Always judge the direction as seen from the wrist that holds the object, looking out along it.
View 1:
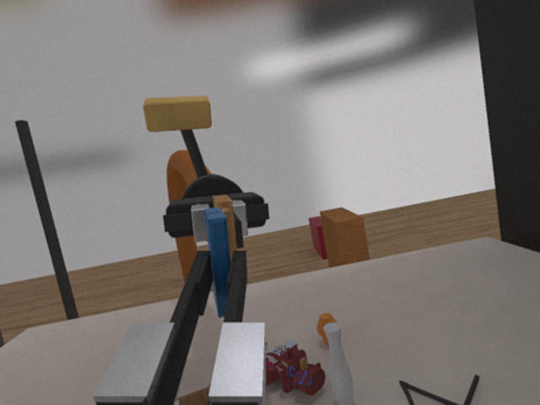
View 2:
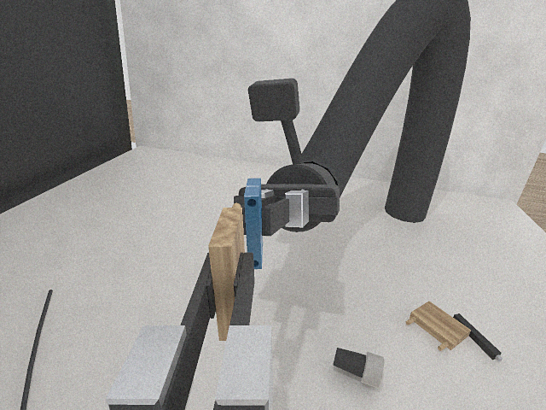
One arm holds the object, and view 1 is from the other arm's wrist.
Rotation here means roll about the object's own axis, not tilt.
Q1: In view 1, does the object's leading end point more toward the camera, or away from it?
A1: toward

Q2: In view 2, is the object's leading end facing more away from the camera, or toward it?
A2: away
